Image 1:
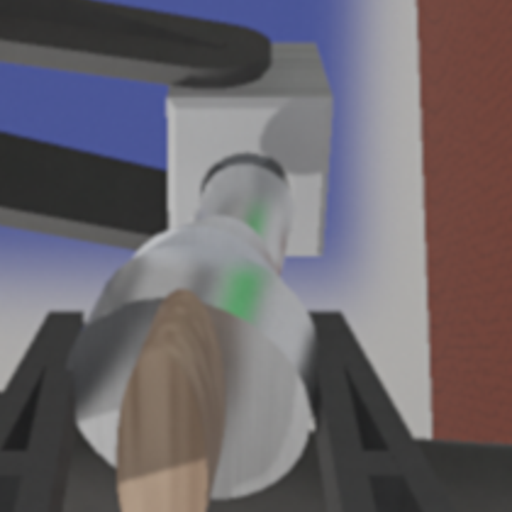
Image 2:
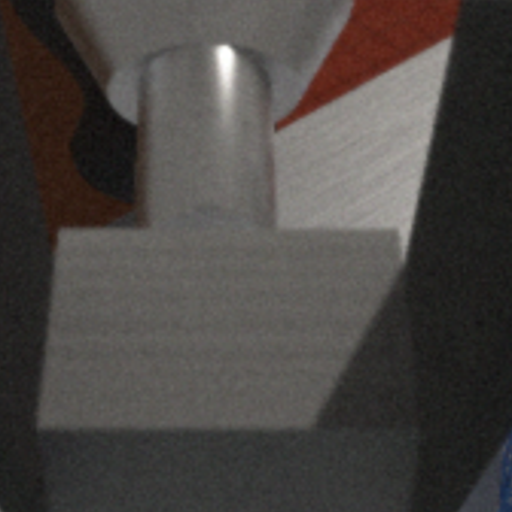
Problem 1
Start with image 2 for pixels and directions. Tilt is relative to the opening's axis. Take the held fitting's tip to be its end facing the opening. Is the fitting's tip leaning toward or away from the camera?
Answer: It's leaning away from the camera.
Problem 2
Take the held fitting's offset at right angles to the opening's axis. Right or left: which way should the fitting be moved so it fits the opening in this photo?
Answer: right
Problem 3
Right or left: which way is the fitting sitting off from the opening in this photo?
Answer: left
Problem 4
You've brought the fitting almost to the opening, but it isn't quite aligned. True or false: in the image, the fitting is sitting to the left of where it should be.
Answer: True
